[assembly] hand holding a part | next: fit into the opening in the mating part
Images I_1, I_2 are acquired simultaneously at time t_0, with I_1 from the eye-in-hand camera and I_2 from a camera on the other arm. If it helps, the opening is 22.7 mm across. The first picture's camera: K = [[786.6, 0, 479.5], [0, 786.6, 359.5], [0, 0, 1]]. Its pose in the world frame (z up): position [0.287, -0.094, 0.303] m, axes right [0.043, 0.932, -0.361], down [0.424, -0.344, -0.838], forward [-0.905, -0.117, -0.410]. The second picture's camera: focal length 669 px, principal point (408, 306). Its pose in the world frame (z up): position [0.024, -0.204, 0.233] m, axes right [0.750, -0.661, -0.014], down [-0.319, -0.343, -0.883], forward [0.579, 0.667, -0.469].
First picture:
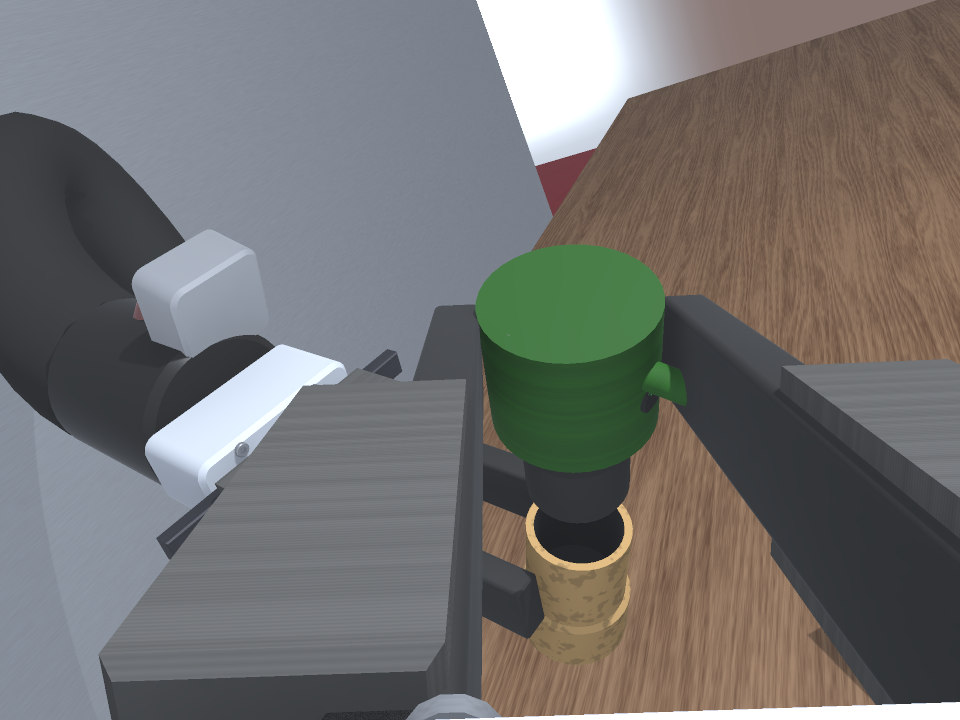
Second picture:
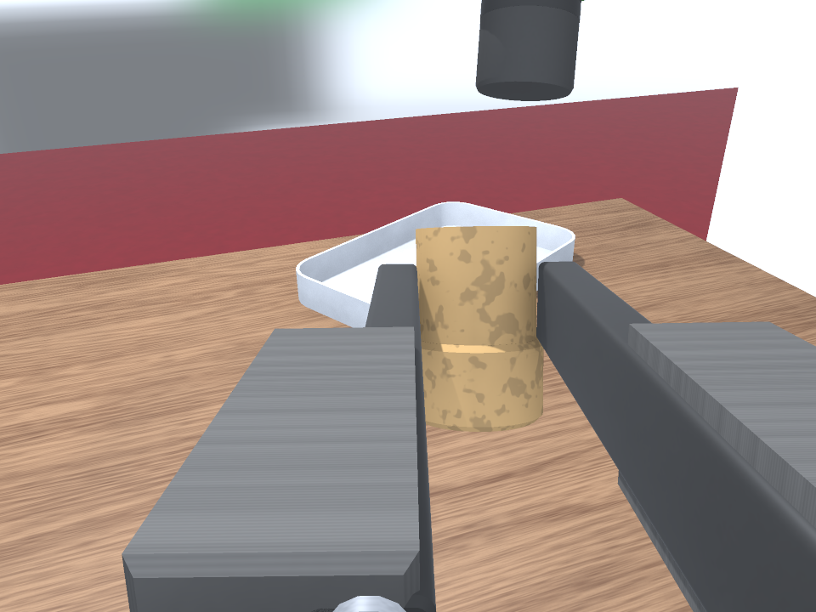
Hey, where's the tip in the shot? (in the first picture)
(577, 482)
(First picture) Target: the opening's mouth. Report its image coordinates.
(578, 525)
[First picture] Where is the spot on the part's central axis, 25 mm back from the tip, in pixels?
(573, 401)
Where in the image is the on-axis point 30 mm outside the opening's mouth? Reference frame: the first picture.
(583, 442)
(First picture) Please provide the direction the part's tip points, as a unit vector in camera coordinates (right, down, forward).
[0.11, 0.73, 0.68]
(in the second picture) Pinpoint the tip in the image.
(523, 91)
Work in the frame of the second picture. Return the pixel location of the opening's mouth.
(475, 228)
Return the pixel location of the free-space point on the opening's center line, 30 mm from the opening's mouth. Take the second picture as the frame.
(474, 90)
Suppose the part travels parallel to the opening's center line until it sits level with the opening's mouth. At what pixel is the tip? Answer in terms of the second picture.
(523, 228)
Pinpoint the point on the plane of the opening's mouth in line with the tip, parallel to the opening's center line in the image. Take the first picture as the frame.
(572, 567)
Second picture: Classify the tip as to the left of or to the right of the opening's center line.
right
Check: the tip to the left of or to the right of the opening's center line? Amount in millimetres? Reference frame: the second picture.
10.8 mm right
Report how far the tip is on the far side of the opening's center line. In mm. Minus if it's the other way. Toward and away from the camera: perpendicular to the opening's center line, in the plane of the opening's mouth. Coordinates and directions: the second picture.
6.6
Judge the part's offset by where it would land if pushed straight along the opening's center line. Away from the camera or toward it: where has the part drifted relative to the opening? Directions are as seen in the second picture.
Away from it
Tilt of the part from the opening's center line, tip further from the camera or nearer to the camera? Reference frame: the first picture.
further
